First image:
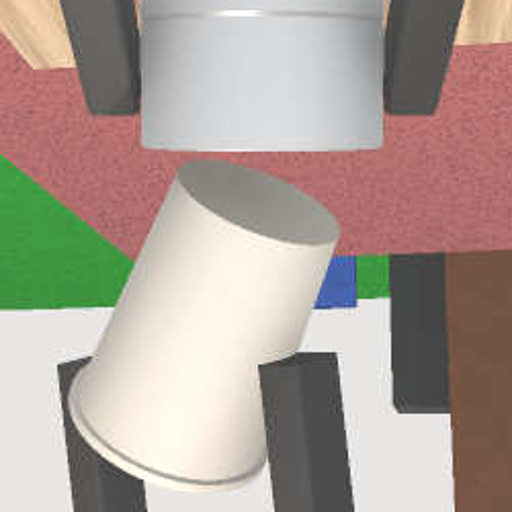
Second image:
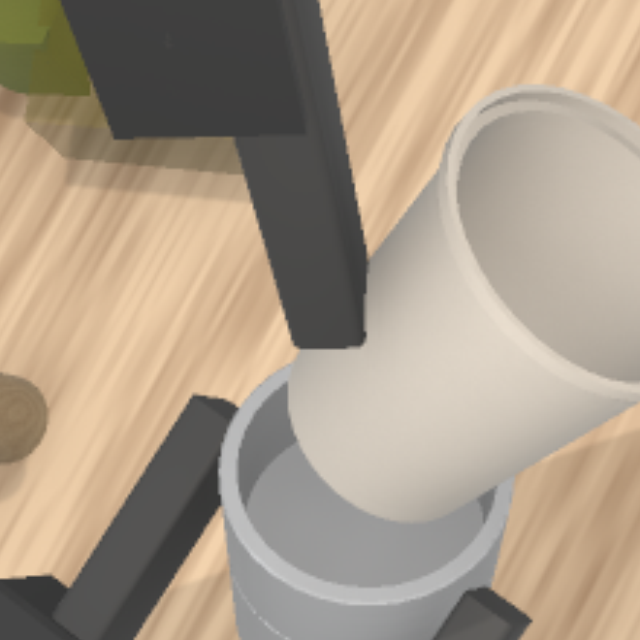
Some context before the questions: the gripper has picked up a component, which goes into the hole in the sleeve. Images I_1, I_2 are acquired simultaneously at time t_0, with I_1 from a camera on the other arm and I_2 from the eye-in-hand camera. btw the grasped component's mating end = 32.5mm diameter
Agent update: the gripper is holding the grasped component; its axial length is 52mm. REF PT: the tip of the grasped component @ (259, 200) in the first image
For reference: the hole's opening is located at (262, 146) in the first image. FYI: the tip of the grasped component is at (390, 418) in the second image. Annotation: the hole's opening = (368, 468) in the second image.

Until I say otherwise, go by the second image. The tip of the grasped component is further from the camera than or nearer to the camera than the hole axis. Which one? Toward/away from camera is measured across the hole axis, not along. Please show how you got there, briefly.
The second image: tip at (390, 418), hole at (368, 468)
The first image: tip at (259, 200), hole at (262, 146)
Let g be the gap along the axis, d the offset away from the second image's camera, and s the offset to the right in the second image
s ≈ 2.6 mm
In the second image it looks 7.4 mm out along the axis: 0.47 g + 0.88 d - 0.01 s = 7.4
In the first image it looks 10.1 mm out along the axis: 1.0 g - 0.03 d - 0.02 s = 10.1
Solving: g = 10.2 mm, d = 3.0 mm
=> further
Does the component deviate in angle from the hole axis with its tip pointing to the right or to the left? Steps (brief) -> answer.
Tip at (390, 418)
50 mm back along its center line: (588, 243)
If it were straight, that would be at (407, 206)
The difference has a component of 186.2 px to the right
At about 8.39 px/mm, that's 186.2 / 8.39 = 22.2 mm
Its back end leans asin(22.2 / 50) = 26° that way, so its tip points to the left
=> left
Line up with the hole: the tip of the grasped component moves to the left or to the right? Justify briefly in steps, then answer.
Tip at (390, 418), hole at (368, 468)
Gap along the axis ≈ 10.2 mm
Pushed straight in, it lands at (387, 452)
Its miss has a component of 17.6 px to the right
Scale that way ≈ 6.7 px/mm
Offset = 17.6 / 6.7 = 2.6 mm
=> left
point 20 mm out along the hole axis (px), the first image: (262, 255)
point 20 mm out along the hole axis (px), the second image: (372, 400)
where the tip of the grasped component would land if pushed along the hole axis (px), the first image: (259, 146)
